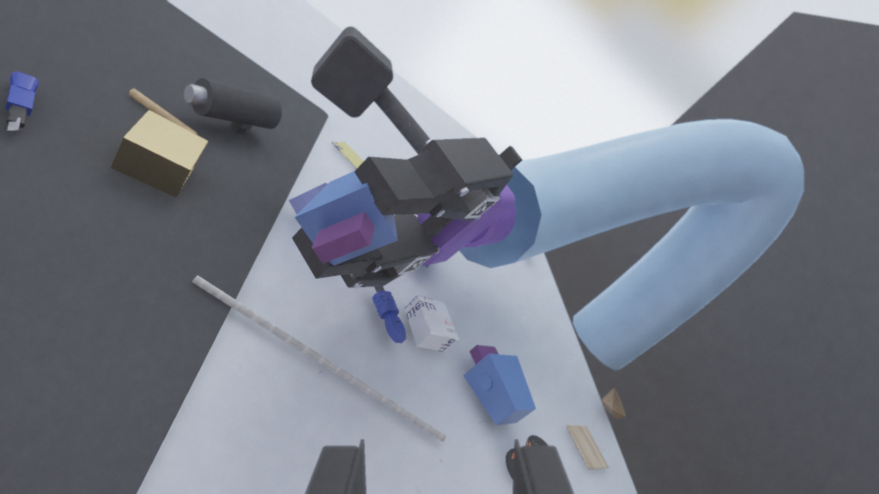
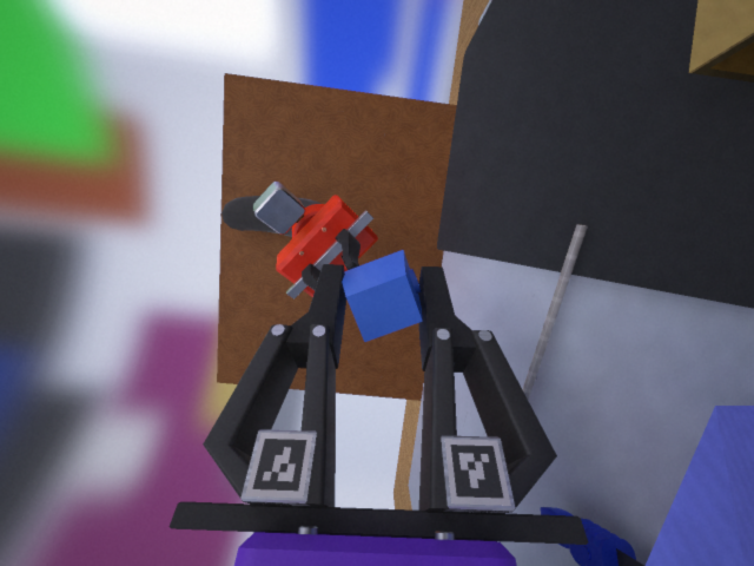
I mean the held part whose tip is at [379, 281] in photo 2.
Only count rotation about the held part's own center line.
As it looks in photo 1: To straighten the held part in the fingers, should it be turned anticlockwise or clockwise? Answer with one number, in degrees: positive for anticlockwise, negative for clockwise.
22
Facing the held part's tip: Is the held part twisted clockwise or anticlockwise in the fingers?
clockwise
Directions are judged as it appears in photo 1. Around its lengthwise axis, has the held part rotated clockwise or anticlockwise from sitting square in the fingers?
clockwise
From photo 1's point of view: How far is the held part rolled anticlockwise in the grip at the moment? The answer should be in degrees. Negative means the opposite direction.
-22
